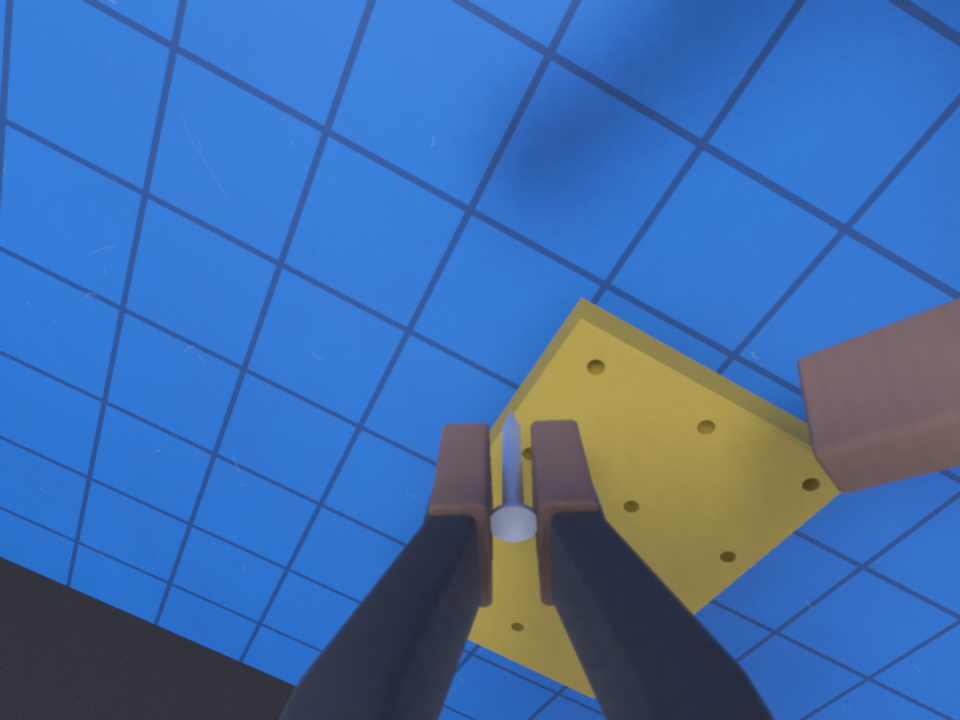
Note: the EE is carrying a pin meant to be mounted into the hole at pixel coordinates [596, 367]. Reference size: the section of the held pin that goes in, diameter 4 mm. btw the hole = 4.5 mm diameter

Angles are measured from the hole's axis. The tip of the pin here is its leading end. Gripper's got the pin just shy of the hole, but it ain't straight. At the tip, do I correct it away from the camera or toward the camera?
Away
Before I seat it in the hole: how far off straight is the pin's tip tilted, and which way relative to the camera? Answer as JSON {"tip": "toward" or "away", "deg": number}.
{"tip": "toward", "deg": 2}
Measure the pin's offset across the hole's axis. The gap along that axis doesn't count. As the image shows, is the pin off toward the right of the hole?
No
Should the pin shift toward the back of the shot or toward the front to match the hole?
Toward the front
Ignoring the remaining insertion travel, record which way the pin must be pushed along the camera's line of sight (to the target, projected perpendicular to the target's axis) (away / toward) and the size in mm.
Toward, 0.9 mm
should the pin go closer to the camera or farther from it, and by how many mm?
closer to the camera, 0.9 mm
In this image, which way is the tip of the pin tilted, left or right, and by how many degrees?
Left, 7 degrees
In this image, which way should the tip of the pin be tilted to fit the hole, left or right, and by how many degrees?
Right, 7 degrees
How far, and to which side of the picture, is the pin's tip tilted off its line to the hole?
7° to the left
